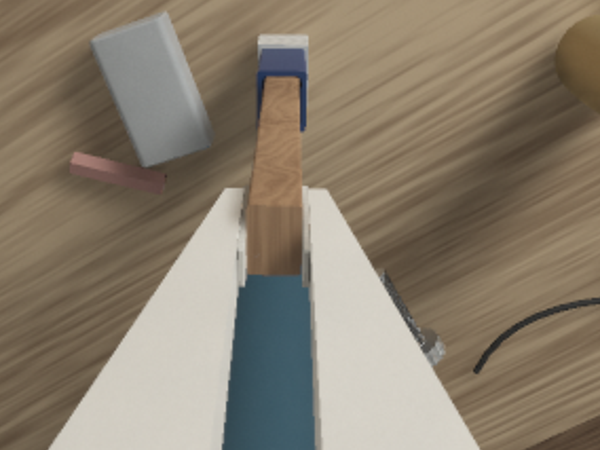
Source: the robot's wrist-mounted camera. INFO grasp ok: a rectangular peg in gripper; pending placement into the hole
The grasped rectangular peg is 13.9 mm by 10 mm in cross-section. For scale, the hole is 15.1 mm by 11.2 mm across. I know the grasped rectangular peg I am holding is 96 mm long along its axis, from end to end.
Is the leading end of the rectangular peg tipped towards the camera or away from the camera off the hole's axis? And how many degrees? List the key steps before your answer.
Leading end at (281, 100)
50 mm back along its center line: (278, 156)
If it were straight, that would be at (278, 156)
The difference has a component of 0.0 px towards the camera
At about 4.0 px/mm, that's 0.0 / 4.0 = 0.0 mm
Its tail end leans asin(0.0 / 50) = 0° that way
Answer: 0°
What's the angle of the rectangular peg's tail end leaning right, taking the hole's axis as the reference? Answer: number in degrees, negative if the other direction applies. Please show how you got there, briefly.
Leading end at (281, 100)
50 mm back along its center line: (278, 156)
If it were straight, that would be at (278, 156)
The difference has a component of 0.2 px left
At about 4.24 px/mm, that's 0.2 / 4.24 = 0.0 mm
Its tail end leans asin(0.0 / 50) = 0° that way
Answer: 0
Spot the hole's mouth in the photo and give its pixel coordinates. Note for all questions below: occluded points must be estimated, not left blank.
(281, 101)
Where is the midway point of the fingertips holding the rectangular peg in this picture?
(276, 202)
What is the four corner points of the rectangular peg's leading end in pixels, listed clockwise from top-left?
(265, 77), (298, 77), (298, 122), (264, 122)
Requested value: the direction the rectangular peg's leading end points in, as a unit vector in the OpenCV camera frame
[0.01, -0.35, 0.94]
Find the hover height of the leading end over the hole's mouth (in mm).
0.2
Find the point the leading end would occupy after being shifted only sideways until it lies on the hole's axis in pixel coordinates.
(281, 102)
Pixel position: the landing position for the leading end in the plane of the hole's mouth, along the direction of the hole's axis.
(281, 100)
